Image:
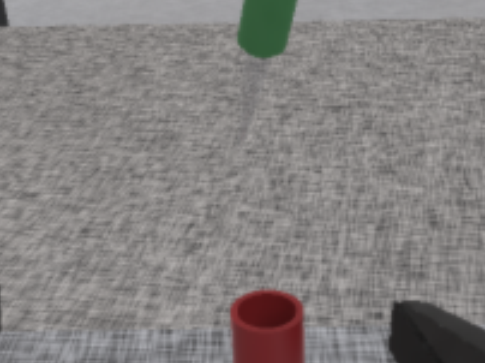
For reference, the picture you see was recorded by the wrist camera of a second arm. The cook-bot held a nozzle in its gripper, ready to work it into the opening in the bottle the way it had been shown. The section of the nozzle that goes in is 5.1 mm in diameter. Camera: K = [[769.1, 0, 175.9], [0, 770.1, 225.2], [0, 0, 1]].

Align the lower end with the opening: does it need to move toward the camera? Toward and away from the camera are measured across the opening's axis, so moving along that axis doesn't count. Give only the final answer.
Yes

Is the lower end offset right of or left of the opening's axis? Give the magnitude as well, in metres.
Left, 0.0036 m

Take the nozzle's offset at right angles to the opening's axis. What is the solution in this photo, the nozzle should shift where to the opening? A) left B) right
B

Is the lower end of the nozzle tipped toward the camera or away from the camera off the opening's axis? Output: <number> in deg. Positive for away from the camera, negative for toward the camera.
21
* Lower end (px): (240, 145)
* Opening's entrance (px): (266, 310)
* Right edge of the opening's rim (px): (296, 309)
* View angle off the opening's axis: 55°
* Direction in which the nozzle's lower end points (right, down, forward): [-0.08, 0.63, 0.77]
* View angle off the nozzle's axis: 46°
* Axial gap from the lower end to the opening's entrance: 0.0264 m
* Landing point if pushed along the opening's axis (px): (246, 258)
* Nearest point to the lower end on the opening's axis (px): (261, 187)
